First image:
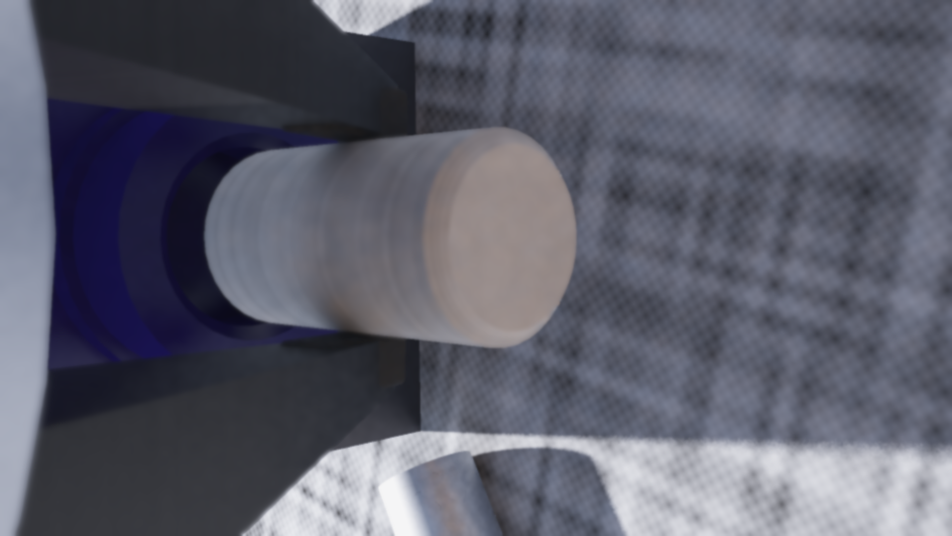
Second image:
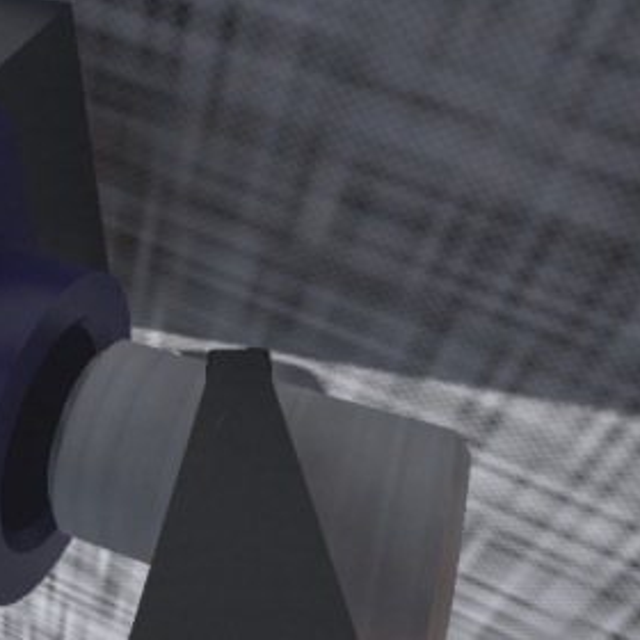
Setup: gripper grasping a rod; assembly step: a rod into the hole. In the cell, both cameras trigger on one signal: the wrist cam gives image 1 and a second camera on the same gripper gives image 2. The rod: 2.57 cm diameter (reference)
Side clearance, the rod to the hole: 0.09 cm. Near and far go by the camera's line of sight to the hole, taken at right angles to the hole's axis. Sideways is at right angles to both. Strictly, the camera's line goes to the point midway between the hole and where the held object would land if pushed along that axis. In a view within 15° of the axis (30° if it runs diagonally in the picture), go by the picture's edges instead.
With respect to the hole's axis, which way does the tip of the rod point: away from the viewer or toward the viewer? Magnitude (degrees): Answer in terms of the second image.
0°

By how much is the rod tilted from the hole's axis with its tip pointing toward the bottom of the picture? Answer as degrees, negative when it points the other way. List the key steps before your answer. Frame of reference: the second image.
Tip at (88,429)
30 mm back along its center line: (298,496)
If it were straight, that would be at (298,495)
The difference has a component of 1.2 px toward the bottom of the picture
At about 8.63 px/mm, that's 1.2 / 8.63 = 0.1 mm
Its rear end leans asin(0.1 / 30) = 0° that way
Answer: 0

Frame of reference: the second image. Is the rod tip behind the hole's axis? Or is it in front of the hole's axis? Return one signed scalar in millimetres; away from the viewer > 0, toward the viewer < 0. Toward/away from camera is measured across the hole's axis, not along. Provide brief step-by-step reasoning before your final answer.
The second image: tip at (88,429), hole at (63,429)
The first image: tip at (274,236), hole at (256,236)
Let g be the gap along the axis, d the offset away from the second image's camera, and s the offset downward in the second image
s ≈ -0.9 mm
In the second image it looks 3.3 mm out along the axis: 0.93 g + 0.38 d = 3.3
In the first image it looks -0.1 mm across the axis (down is positive): 0.84 d + 0.54 s = -0.1
Solving: g = 3.4 mm, d = 0.5 mm
Answer: 0.5
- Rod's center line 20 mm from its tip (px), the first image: (357,237)
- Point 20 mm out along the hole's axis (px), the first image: (337,237)
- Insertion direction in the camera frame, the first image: [-0.72, -0.02, 0.69]
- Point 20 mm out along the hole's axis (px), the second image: (198,471)
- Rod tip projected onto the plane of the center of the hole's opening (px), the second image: (67,423)
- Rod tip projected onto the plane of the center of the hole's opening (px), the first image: (262,236)
